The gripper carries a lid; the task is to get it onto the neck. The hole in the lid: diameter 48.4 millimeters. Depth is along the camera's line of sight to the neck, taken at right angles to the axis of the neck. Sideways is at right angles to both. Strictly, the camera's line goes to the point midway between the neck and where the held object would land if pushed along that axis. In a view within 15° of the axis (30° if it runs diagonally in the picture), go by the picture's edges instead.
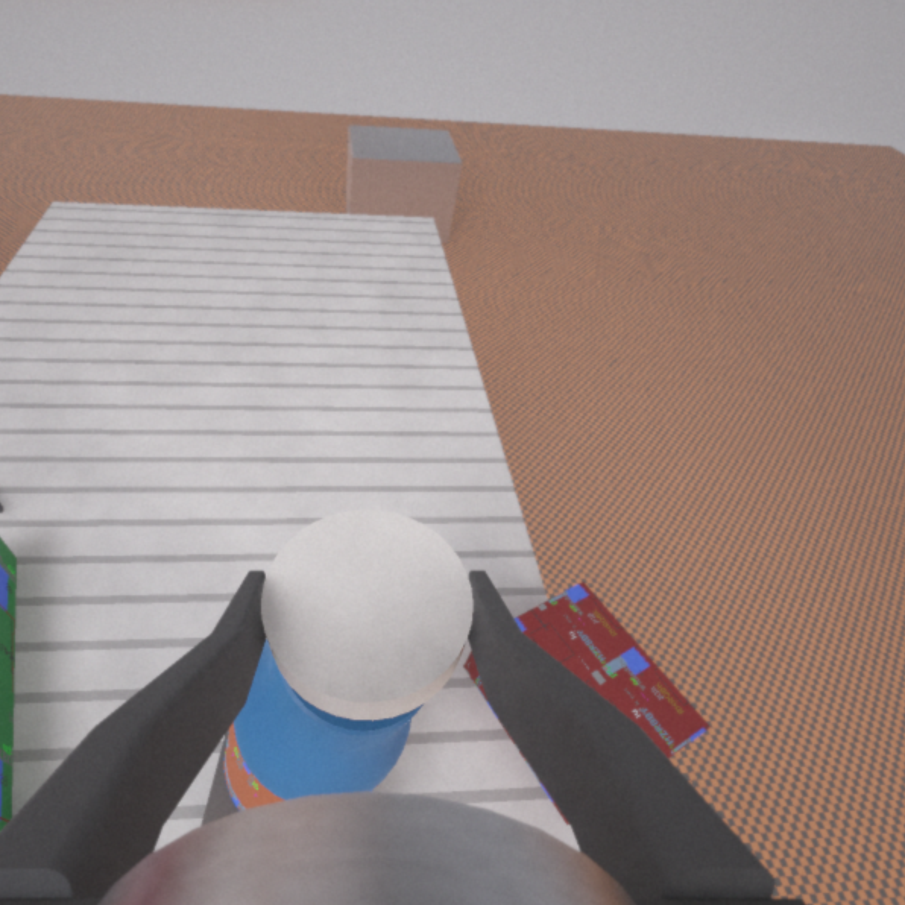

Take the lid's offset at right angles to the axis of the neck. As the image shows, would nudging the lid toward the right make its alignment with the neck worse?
No
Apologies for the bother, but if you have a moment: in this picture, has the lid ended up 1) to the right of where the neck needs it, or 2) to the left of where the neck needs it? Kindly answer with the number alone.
2
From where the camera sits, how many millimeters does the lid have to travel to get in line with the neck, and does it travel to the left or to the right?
2 mm, to the right
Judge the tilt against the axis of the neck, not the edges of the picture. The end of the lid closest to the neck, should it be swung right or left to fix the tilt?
It should be swung left.
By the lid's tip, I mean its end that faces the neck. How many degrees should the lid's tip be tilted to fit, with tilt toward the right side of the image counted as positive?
-12°
